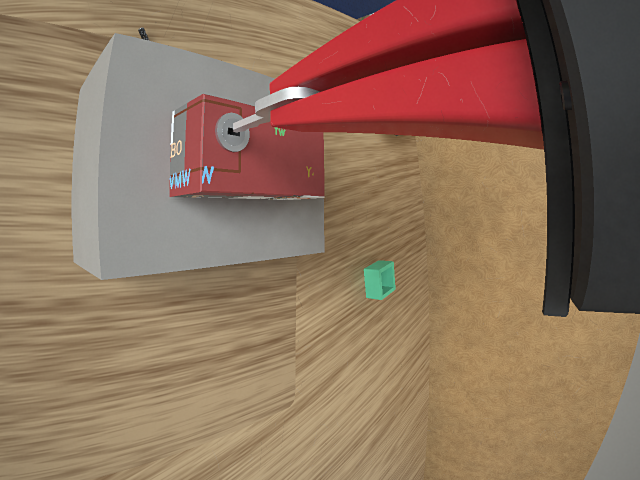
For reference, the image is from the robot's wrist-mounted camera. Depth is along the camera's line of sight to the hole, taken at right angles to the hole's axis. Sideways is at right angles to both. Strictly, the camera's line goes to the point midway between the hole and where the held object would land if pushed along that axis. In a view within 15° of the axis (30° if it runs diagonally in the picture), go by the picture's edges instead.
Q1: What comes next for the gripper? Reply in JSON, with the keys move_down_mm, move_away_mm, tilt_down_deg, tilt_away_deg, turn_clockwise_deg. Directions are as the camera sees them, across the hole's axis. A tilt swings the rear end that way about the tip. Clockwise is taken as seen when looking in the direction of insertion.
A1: {"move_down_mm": 1.0, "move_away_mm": 2.5, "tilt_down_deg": 2, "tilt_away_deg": -1, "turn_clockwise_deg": 3}
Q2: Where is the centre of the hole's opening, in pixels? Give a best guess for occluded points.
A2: [233, 131]
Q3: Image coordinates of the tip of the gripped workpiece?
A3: [235, 129]
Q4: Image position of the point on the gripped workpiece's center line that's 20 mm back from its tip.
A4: [267, 116]
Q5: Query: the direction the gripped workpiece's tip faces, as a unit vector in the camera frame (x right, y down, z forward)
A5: [-0.76, 0.02, 0.65]
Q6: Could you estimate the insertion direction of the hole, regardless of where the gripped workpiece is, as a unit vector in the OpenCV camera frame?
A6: [-0.76, -0.02, 0.65]
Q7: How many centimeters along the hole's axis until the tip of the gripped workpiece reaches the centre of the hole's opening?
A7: 0.5 cm
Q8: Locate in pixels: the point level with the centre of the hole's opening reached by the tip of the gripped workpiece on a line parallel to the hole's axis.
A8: [228, 131]
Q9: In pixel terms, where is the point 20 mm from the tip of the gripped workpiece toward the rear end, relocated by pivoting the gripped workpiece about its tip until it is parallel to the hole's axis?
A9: [267, 118]
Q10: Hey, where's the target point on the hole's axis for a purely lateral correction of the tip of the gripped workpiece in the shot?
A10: [240, 129]
